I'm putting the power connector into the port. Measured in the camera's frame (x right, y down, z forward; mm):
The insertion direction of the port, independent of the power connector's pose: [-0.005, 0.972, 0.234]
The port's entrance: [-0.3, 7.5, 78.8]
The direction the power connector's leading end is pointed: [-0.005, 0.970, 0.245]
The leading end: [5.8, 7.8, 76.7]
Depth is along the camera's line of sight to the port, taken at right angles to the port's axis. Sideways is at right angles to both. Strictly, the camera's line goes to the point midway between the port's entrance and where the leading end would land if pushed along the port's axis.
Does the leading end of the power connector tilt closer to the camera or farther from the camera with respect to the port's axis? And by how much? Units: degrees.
0.6° farther
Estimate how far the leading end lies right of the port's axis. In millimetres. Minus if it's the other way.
6.2
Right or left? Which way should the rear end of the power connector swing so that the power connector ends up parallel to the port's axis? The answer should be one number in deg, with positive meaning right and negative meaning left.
0.0
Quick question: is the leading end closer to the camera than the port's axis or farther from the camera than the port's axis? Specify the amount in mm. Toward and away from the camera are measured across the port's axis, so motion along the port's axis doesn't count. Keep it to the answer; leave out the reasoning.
1.8 mm closer
